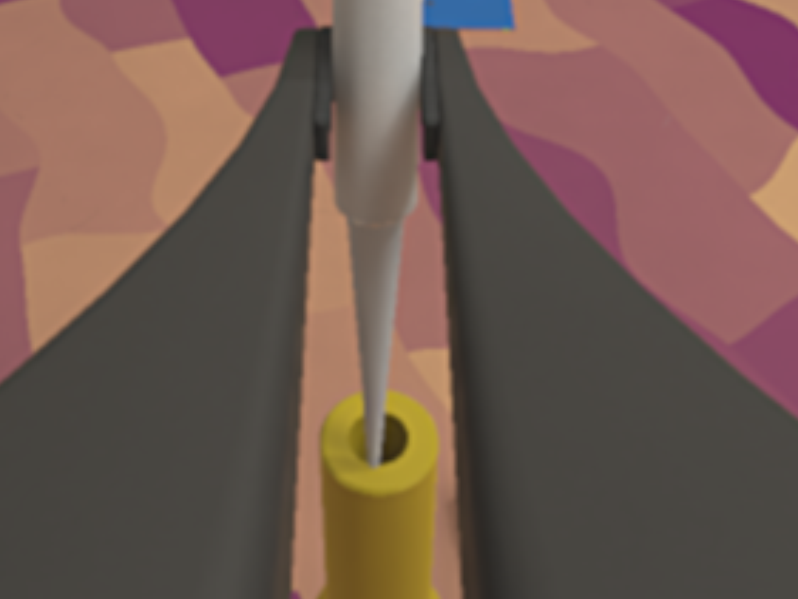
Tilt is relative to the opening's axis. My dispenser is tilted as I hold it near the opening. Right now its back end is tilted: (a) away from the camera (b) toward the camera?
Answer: a
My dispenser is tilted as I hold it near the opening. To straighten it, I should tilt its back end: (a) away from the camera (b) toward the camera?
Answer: b
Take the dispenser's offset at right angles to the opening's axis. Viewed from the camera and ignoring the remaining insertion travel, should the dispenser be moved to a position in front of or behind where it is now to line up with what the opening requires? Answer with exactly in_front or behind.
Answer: behind
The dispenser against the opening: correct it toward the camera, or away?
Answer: away
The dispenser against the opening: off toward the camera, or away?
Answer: toward the camera
